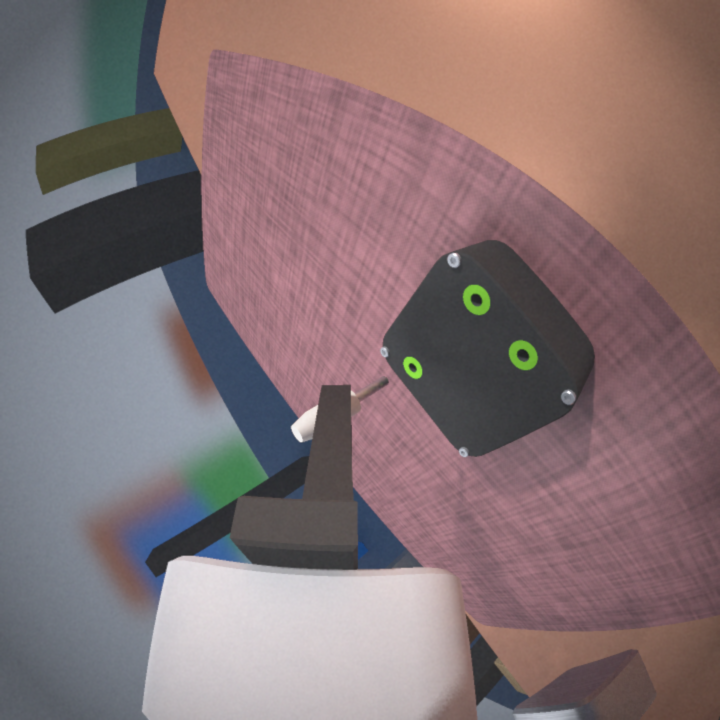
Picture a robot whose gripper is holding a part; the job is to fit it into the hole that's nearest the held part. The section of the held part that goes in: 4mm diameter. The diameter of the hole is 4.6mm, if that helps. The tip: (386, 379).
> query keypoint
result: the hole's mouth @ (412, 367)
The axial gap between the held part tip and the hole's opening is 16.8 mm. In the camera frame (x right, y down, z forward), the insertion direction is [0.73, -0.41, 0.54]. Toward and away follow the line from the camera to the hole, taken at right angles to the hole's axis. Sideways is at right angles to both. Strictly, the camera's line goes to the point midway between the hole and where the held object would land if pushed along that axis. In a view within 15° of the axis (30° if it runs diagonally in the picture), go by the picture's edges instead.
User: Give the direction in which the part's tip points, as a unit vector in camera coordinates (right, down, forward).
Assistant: [0.74, -0.40, 0.54]
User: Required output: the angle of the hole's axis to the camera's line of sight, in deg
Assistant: 50°
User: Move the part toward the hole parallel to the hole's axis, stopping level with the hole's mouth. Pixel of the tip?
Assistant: (413, 362)
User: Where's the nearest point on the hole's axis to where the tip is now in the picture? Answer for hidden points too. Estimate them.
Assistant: (386, 385)
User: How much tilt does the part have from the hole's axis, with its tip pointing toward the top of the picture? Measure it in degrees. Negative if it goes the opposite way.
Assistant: -1
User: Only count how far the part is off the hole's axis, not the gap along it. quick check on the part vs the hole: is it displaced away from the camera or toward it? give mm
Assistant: toward the camera, 2.3 mm
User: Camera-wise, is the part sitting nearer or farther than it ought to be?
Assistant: nearer
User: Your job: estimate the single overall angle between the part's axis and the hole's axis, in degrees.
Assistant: 1°
